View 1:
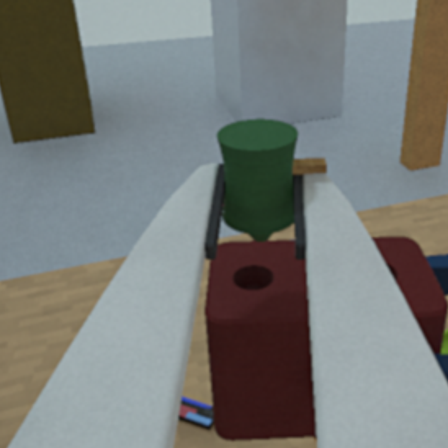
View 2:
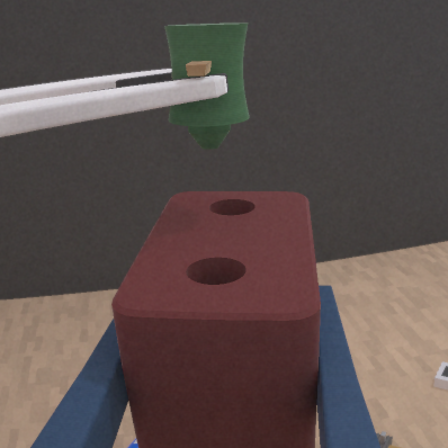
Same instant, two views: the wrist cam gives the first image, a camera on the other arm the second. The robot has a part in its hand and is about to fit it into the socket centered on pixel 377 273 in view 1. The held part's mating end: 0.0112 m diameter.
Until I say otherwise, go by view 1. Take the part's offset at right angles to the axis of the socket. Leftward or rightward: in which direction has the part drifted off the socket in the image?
Leftward
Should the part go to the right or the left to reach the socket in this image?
The right
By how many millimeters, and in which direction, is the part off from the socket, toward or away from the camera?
10.0 mm toward the camera
